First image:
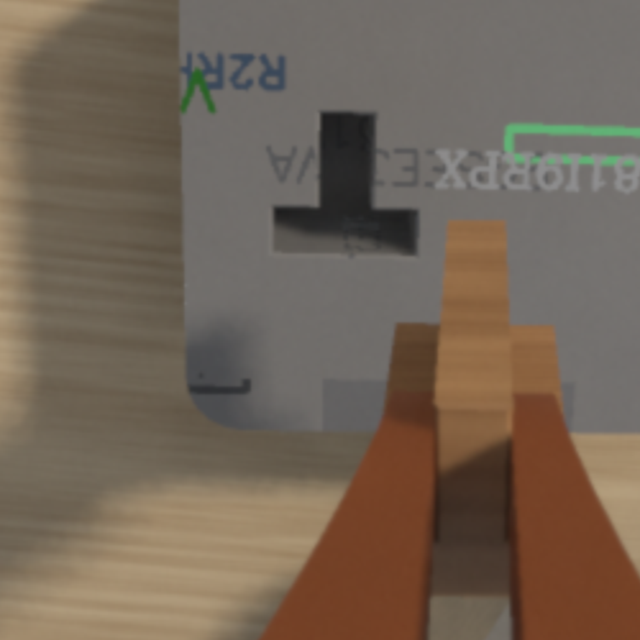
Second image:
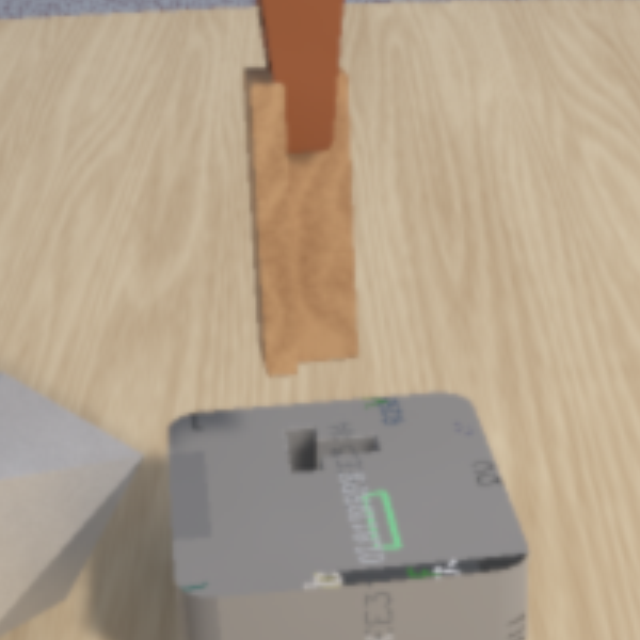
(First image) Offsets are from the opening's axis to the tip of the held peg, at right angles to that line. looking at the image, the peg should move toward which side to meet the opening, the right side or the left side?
the left side
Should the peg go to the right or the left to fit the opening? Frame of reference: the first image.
It should go to the left.
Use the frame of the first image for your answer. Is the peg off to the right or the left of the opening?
It's off to the right.
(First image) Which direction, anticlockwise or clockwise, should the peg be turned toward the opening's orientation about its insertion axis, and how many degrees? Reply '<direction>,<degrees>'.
clockwise,2
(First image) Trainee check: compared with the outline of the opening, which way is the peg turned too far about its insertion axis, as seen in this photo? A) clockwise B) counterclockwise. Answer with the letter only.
B
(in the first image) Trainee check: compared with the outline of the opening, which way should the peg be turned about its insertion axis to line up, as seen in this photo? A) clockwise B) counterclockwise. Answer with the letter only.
A
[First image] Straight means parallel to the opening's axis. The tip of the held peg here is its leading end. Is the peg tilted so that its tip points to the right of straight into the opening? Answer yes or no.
yes
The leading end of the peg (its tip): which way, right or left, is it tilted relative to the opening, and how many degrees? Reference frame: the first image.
Right, 5°
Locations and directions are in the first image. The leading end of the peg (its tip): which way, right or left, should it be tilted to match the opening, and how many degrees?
Left, 5°
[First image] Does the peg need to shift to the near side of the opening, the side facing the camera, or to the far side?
near
